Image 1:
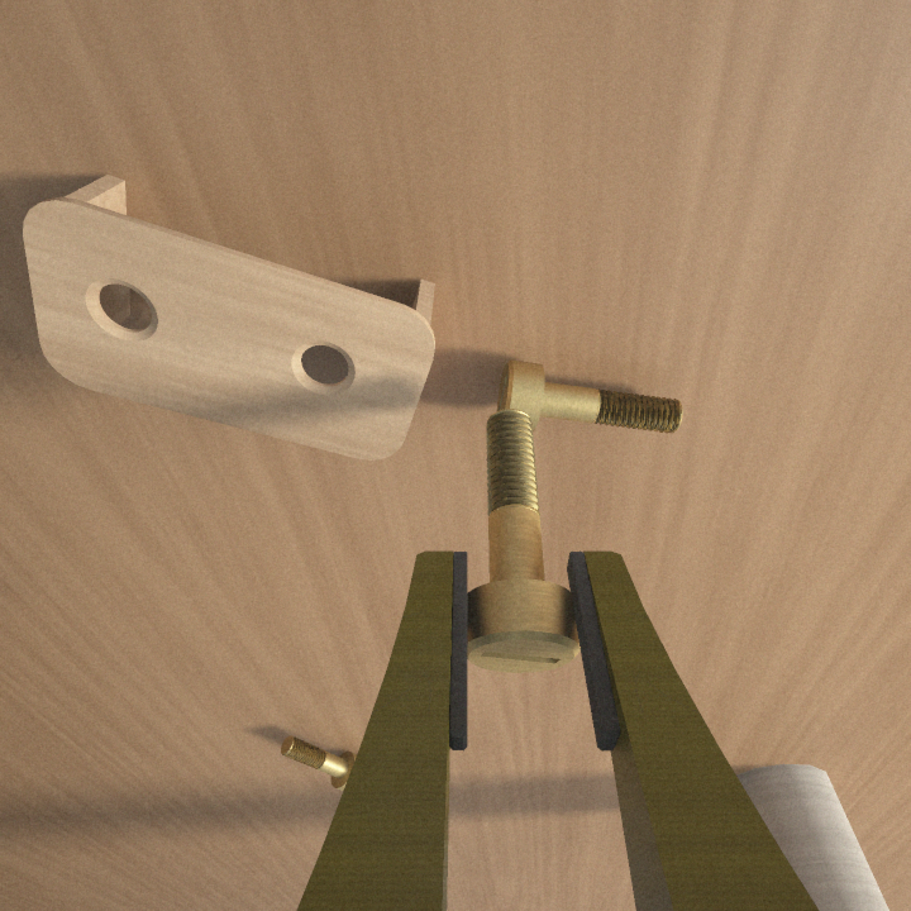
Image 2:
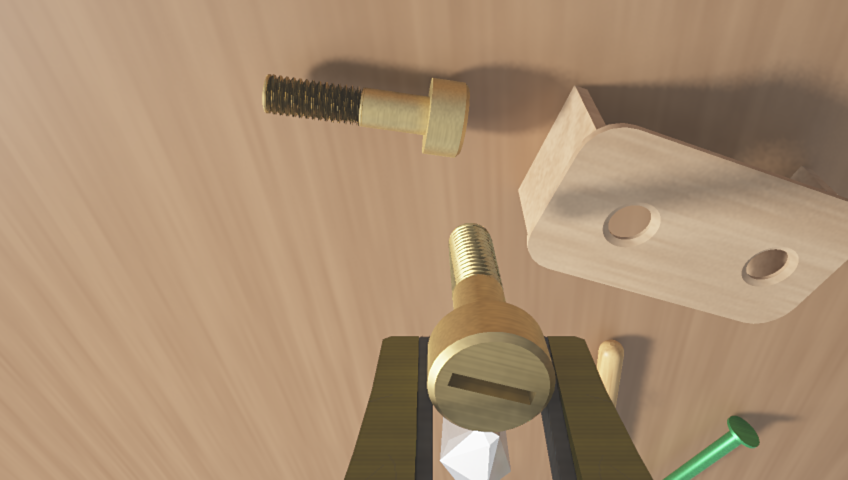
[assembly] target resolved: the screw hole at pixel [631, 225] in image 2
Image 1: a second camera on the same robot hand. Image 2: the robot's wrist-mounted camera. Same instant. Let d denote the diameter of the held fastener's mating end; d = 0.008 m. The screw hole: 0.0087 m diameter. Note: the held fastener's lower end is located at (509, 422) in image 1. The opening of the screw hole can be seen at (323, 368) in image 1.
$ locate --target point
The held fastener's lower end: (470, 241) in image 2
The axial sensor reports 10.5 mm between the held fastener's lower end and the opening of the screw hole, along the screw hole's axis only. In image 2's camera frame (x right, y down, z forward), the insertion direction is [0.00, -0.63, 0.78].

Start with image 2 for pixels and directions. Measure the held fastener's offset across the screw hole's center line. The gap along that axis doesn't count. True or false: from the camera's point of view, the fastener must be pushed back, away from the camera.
True

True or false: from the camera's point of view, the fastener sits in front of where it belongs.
True

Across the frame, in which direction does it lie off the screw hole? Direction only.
left

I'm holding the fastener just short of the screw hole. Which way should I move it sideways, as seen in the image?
Right.

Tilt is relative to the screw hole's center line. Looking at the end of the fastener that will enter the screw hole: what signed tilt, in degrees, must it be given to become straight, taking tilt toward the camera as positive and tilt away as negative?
12°

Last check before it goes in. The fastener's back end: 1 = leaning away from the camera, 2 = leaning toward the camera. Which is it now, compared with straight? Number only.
2

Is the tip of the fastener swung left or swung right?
It's swung left.

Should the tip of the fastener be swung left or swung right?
It should be swung right.
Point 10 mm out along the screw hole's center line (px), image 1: (311, 400)
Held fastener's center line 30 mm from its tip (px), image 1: (517, 587)
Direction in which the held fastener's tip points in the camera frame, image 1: [0.01, -0.80, 0.60]
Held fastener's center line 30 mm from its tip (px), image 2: (484, 340)
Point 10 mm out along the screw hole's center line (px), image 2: (646, 257)
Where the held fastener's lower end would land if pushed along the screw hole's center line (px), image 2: (467, 208)
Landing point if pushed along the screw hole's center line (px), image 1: (505, 388)
